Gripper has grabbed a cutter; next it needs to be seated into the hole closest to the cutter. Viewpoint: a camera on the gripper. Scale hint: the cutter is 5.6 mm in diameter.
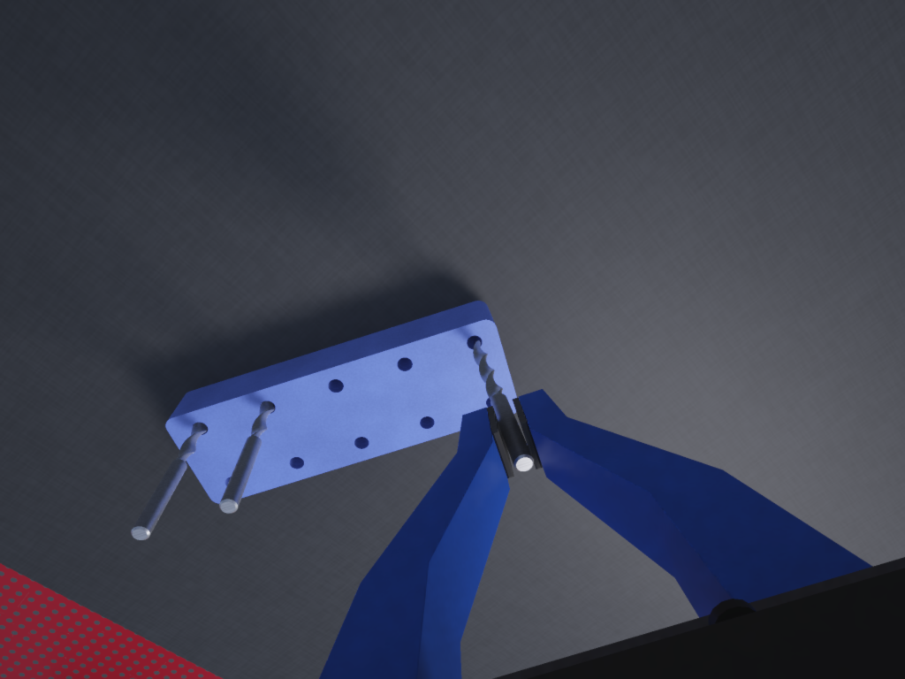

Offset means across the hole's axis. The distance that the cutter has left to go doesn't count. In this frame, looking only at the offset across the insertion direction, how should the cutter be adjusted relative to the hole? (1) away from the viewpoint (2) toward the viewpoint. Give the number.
2
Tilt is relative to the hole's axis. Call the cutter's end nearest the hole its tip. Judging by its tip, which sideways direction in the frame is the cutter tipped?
Left
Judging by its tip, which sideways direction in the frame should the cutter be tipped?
Right
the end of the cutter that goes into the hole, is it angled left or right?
left
